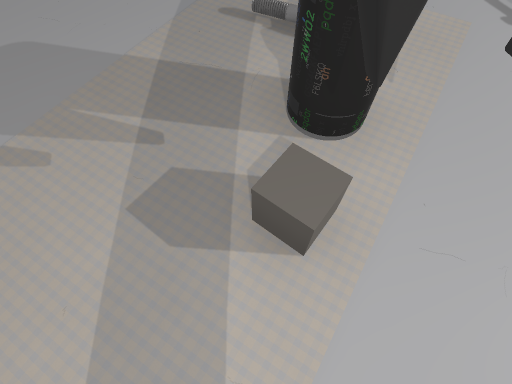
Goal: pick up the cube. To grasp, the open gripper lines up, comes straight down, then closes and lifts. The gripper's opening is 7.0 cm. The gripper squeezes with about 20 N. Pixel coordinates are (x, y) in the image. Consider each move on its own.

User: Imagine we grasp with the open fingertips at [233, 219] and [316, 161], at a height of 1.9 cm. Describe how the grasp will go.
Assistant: It's held firmly, and lifts cleanly.

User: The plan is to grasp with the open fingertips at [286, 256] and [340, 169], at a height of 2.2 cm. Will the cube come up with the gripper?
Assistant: Yes.

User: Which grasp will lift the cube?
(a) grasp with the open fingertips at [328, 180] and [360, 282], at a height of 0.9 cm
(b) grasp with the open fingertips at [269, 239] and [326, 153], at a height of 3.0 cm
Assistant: (b)
